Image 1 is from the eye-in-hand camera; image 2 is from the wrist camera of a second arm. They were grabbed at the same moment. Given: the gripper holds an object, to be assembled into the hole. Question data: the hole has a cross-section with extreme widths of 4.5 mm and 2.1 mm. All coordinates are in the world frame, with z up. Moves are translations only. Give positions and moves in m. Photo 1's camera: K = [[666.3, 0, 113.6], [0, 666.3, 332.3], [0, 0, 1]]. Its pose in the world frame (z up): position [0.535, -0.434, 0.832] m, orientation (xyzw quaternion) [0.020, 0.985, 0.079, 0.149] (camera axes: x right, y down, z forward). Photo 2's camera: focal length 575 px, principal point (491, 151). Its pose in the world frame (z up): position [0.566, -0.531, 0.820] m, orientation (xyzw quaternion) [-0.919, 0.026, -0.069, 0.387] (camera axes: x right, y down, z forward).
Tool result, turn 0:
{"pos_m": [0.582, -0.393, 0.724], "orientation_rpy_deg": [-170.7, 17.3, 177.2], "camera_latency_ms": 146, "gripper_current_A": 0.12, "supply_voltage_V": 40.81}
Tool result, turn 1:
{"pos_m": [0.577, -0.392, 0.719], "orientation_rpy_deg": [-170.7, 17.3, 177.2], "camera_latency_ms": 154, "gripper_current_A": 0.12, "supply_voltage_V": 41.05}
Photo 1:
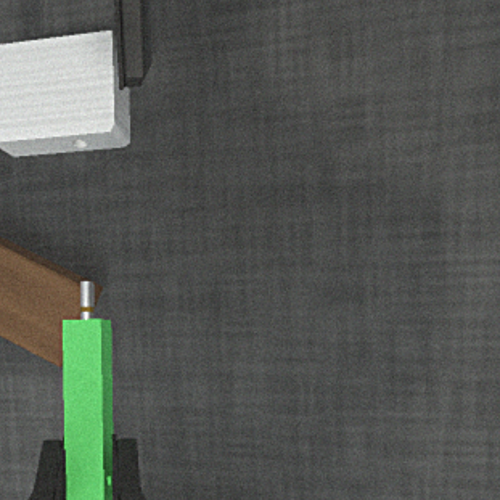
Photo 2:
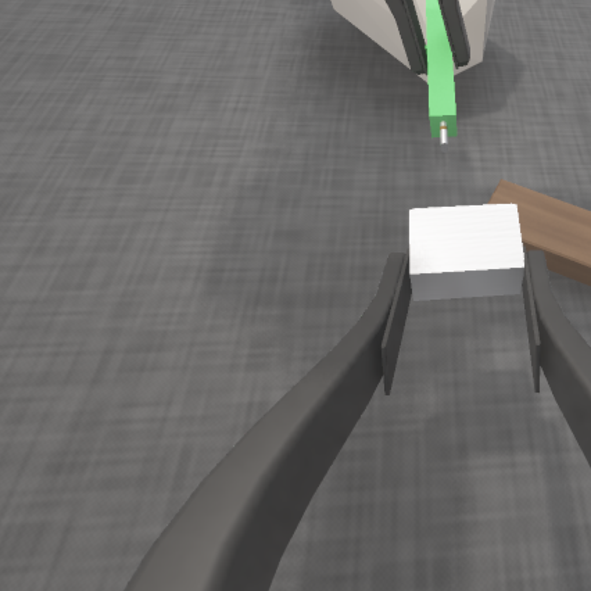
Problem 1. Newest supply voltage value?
41.05 V
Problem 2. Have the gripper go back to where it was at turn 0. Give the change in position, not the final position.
[0.005, -0.001, 0.005]
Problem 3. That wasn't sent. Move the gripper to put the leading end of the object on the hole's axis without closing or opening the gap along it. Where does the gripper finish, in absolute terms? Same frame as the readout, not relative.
[0.576, -0.392, 0.723]
